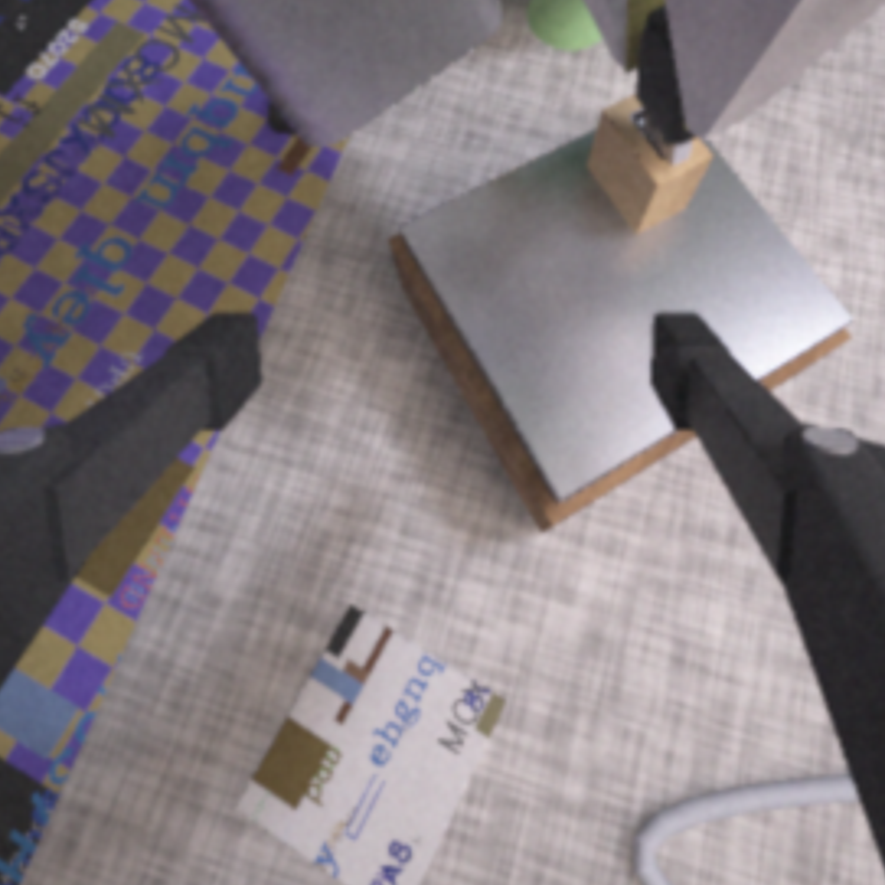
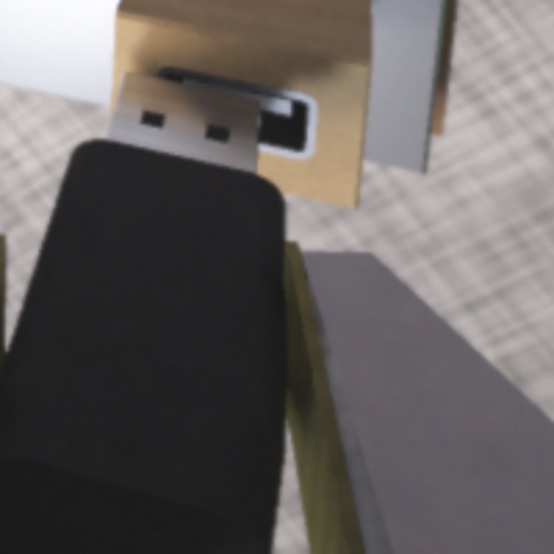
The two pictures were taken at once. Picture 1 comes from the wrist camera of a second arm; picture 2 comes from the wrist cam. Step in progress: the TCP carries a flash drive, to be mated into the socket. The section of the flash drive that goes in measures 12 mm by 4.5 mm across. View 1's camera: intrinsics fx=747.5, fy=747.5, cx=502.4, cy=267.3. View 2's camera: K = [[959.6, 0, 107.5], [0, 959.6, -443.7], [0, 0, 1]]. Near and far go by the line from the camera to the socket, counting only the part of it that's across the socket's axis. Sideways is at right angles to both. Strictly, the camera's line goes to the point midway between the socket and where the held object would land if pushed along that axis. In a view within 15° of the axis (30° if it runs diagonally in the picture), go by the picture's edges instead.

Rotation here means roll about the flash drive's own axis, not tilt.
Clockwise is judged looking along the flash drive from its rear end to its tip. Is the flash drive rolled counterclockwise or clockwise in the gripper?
Clockwise
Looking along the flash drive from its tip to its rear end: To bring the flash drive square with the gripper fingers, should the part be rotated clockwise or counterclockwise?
Clockwise
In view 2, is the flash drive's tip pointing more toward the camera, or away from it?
Away
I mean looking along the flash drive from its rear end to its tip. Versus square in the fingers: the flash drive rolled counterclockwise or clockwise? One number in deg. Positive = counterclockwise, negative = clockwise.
-4
